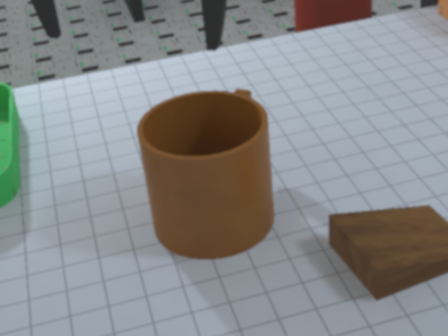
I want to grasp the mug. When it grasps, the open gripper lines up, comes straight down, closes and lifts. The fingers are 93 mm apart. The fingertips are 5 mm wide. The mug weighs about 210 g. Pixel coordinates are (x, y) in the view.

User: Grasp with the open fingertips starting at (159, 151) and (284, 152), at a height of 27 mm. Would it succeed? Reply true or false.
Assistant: true
